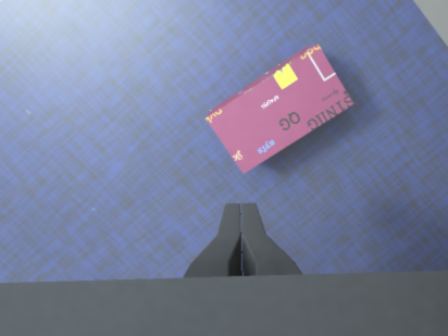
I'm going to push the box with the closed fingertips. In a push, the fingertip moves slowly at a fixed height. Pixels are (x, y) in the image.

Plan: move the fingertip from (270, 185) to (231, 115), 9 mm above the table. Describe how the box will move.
It slides, and turns clockwise by about 50° (seen from above).
